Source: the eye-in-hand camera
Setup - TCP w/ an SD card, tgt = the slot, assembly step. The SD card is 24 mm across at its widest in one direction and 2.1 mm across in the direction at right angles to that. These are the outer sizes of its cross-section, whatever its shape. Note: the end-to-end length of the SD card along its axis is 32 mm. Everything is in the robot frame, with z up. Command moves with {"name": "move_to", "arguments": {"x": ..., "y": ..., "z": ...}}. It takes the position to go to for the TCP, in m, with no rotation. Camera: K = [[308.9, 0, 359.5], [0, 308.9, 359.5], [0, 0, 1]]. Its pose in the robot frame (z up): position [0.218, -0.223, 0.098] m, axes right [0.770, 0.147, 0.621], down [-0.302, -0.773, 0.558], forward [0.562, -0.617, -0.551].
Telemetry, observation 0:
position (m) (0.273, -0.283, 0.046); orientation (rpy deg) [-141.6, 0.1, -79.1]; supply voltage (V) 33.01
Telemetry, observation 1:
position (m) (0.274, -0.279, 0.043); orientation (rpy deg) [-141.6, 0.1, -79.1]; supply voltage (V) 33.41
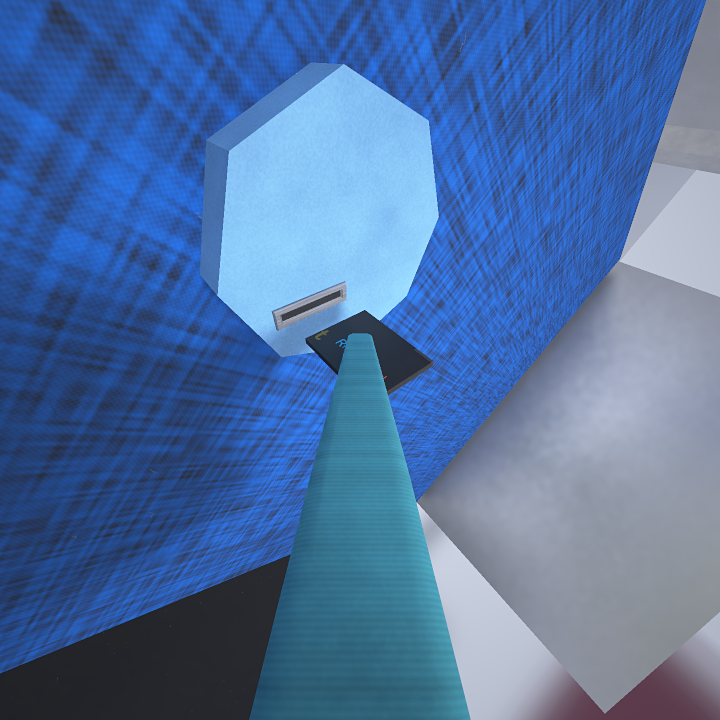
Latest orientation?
[-141.6, 0.1, -79.1]
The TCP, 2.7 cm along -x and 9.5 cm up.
{"name": "move_to", "arguments": {"x": 0.247, "y": -0.279, "z": 0.138}}
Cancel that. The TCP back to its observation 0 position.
{"name": "move_to", "arguments": {"x": 0.273, "y": -0.283, "z": 0.046}}
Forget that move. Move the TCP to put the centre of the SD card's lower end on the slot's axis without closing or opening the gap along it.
{"name": "move_to", "arguments": {"x": 0.274, "y": -0.279, "z": 0.043}}
